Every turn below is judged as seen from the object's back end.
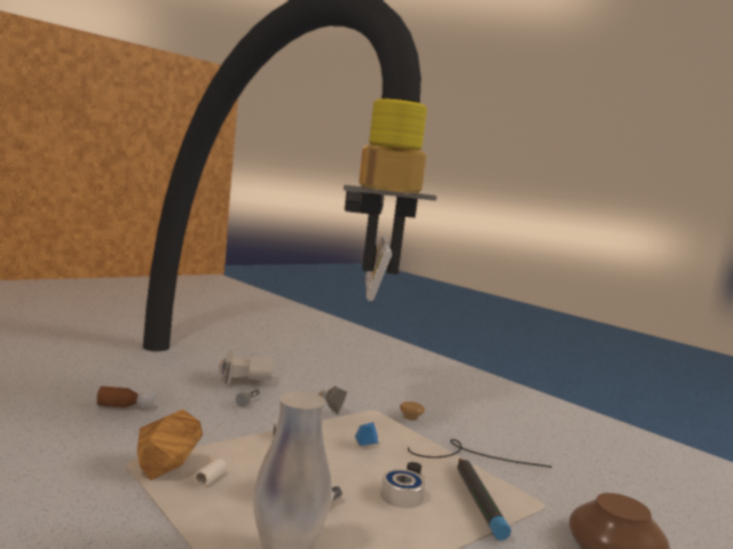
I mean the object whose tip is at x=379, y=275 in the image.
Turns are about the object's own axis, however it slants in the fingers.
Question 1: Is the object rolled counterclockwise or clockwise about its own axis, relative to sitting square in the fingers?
counterclockwise
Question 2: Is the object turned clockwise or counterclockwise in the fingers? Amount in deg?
counterclockwise, 15 degrees
